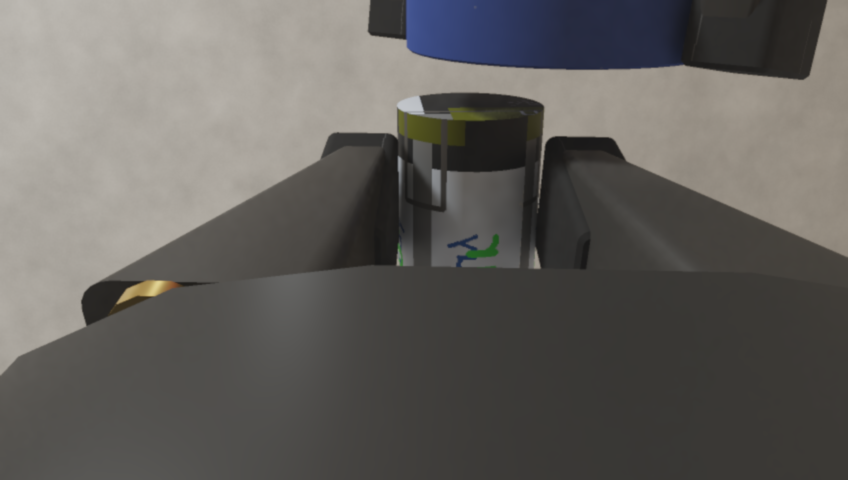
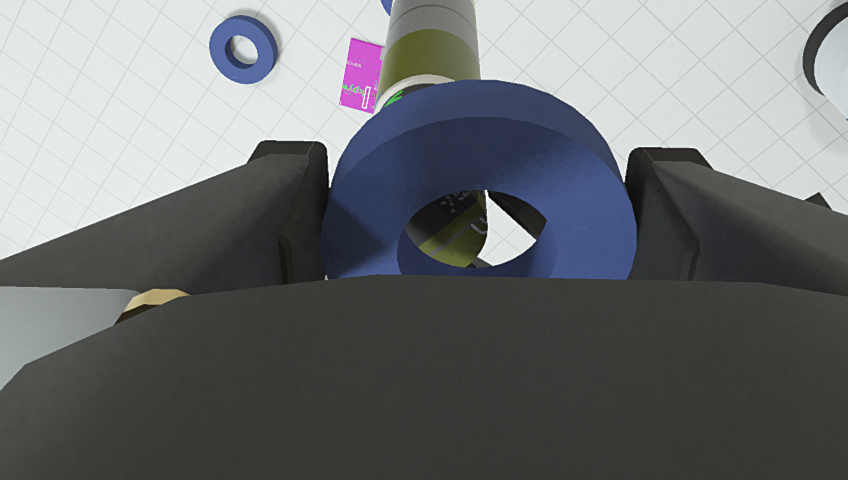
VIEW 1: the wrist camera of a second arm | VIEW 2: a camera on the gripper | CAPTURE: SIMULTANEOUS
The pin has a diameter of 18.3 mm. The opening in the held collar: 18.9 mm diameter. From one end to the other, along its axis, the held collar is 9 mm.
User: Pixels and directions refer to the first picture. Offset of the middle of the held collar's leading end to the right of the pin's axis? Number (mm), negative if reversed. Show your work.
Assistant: Leading end at [555, 49], pin at [470, 105]
Gap along the axis ≈ 6.6 mm
Pushed straight on, it lands at [552, 102]
Its miss has a component of 81.6 px to the right
Scale that way ≈ 7.99 px/mm
Offset = 81.6 / 7.99 = 10.2 mm
Answer: 10.2

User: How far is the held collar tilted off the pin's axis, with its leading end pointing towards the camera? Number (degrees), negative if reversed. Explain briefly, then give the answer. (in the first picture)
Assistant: If it were straight, the held collar would be seen about 84° from end-on
It's seen about 84° from end-on
Its rear end leans 84 - 84 = 0°
Answer: 0

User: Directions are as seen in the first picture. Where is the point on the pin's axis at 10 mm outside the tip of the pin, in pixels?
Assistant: [472, 21]

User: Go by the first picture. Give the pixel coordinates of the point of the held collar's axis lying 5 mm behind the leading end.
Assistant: [558, 6]

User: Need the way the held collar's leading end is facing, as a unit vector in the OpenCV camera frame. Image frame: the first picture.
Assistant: [0.00, 0.93, 0.37]

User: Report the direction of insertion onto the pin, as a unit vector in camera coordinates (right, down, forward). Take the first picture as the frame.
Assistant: [0.00, 0.93, 0.37]

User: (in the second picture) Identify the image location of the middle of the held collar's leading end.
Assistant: [474, 211]

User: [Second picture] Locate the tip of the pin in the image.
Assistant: [423, 230]

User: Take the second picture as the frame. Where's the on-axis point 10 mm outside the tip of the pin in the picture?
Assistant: [421, 276]

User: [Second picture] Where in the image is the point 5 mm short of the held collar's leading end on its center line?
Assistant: [475, 235]

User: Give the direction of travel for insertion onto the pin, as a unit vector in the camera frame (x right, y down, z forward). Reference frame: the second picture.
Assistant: [0.03, -0.62, 0.78]

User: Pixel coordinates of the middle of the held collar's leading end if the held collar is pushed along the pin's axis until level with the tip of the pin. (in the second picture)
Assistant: [473, 182]

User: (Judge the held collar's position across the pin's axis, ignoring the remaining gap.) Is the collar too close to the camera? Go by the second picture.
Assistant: Yes.

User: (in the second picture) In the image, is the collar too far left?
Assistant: No
